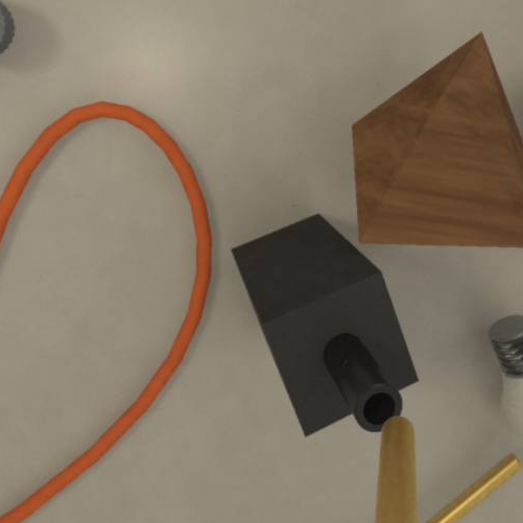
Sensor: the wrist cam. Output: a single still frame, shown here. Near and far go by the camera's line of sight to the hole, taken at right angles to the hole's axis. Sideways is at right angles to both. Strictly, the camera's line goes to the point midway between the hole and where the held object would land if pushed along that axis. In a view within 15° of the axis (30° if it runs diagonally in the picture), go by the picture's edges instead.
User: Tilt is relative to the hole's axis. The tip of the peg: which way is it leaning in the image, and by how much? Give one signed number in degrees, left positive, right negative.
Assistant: -13.5°
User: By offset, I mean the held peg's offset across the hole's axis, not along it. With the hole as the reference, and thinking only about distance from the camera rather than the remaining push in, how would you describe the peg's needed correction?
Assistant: Further from the camera
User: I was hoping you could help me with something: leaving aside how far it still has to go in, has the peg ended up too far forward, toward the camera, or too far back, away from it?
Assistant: forward
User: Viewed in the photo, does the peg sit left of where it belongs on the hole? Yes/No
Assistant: No
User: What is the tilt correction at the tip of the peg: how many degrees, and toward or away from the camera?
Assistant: 15.7° toward the camera
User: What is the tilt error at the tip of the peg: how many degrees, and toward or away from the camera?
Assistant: 15.7° away from the camera
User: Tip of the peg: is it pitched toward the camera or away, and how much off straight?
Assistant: Away, 15.7°
